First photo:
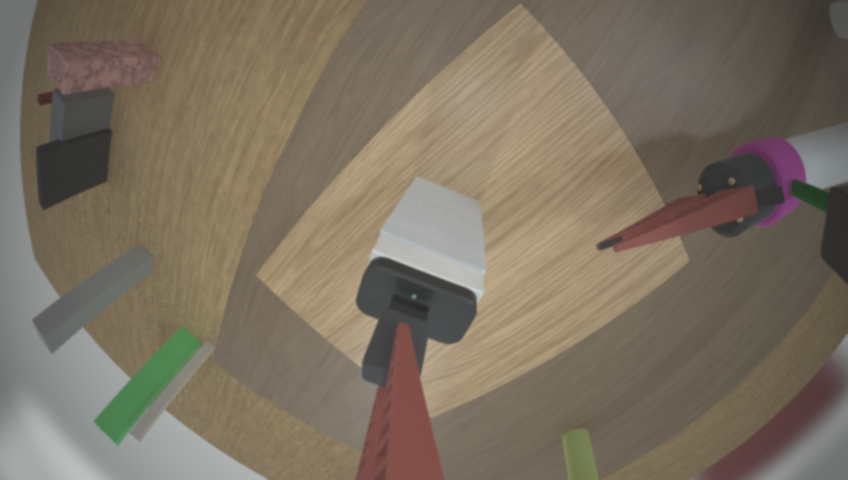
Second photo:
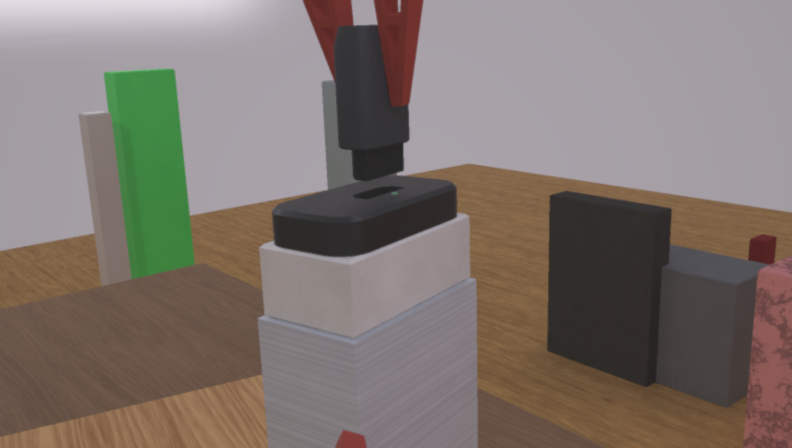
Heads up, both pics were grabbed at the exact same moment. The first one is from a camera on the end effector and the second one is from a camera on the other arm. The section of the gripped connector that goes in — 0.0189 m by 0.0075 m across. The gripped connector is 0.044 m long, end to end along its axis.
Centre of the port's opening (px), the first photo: (409, 306)
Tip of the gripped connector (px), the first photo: (407, 312)
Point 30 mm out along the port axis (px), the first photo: (397, 346)
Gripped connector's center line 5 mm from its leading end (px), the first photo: (405, 318)
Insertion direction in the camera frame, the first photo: [0.14, -0.40, 0.91]
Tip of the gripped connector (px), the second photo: (376, 175)
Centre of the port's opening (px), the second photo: (376, 192)
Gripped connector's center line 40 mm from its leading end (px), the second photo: (370, 40)
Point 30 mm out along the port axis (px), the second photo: (372, 93)
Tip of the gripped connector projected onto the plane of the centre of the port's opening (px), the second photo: (376, 192)
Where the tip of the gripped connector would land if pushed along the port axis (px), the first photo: (409, 306)

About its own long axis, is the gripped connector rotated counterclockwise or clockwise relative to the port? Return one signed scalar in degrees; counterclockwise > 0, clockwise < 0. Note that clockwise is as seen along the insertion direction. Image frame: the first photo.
0

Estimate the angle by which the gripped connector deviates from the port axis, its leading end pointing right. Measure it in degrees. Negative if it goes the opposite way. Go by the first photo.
0

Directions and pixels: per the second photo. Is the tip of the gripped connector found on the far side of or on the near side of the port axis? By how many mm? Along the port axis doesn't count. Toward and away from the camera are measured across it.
0 mm
